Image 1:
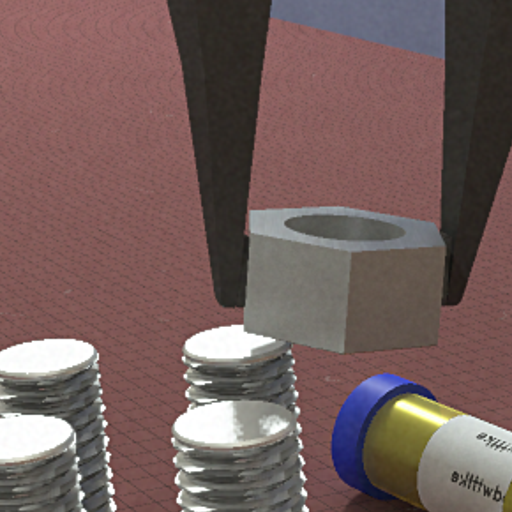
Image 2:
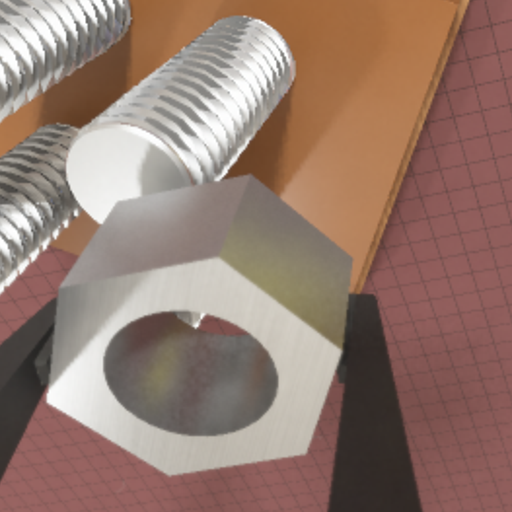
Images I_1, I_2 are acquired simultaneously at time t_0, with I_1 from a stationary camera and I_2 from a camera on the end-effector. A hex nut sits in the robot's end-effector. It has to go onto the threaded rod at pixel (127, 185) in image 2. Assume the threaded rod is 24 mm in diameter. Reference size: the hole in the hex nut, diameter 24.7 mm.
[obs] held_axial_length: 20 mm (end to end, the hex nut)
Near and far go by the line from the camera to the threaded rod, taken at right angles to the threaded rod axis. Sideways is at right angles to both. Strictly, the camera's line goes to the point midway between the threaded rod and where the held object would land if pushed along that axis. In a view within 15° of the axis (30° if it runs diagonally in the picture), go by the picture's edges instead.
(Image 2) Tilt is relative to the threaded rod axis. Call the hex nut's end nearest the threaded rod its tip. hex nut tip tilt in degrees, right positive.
-7
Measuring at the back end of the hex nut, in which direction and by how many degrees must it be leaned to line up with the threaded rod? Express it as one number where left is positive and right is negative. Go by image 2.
+7°
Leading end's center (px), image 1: (337, 324)
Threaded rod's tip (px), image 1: (236, 341)
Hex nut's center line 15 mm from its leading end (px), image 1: (342, 253)
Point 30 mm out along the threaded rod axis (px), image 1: (223, 203)
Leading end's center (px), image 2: (225, 280)
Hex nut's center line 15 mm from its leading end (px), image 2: (201, 348)
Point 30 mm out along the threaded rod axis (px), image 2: (6, 309)
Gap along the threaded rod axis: 4.5 mm
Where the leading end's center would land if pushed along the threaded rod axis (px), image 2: (236, 263)
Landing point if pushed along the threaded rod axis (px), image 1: (339, 345)
